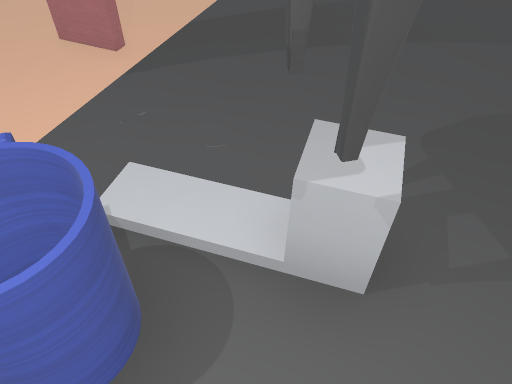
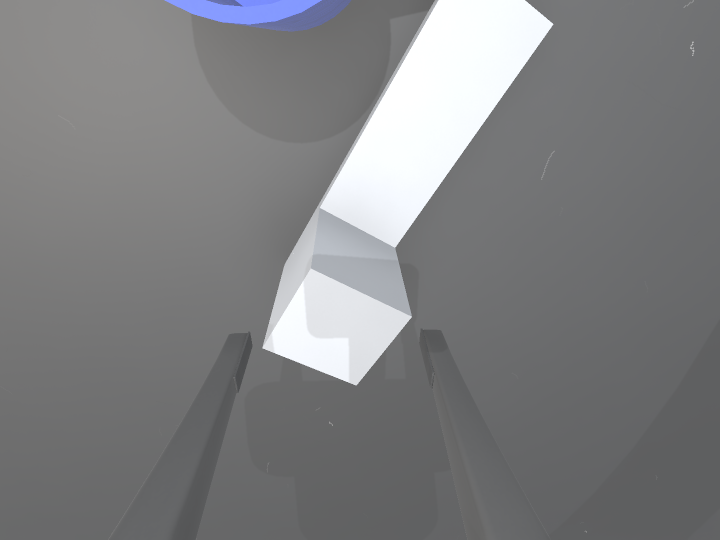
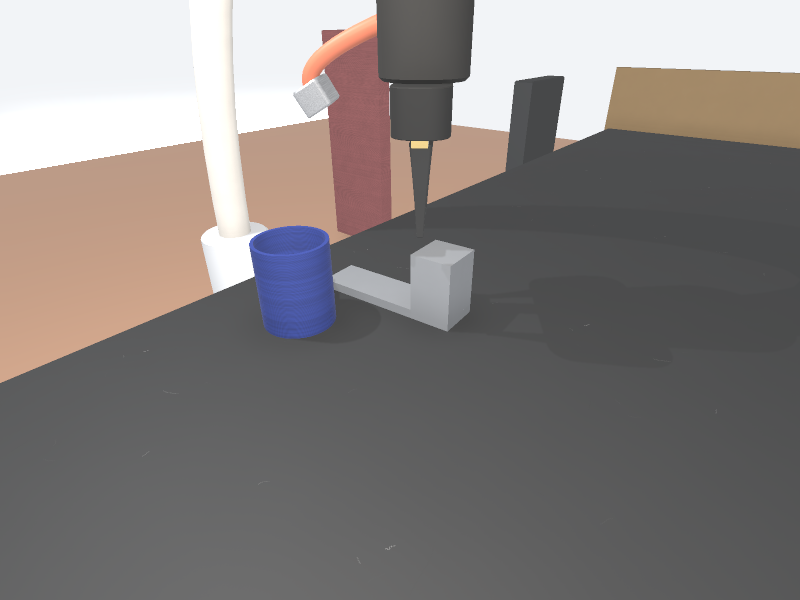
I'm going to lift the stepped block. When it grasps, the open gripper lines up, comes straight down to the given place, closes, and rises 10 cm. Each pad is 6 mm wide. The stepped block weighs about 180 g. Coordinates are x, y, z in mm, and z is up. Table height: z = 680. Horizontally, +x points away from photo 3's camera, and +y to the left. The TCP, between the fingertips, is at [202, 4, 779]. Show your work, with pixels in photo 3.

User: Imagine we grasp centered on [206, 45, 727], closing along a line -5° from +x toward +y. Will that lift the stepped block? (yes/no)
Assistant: Open fingertips: [376, 284] and [383, 260]
Their height above the table: 47 mm
Way in: clear.
Between the pads: nothing. They close 28 mm to the side of it.
Answer: no
